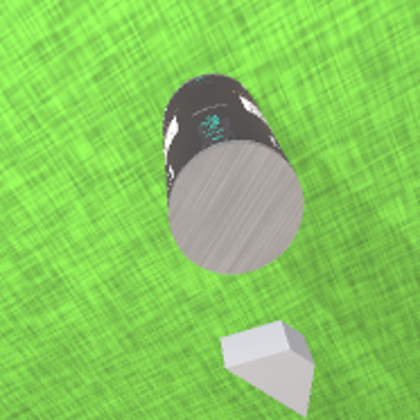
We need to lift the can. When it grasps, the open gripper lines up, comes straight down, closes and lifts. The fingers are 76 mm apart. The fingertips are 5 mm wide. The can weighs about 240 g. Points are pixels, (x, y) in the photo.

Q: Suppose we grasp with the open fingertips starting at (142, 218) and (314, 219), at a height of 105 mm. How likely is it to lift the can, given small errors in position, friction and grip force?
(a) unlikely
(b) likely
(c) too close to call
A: c
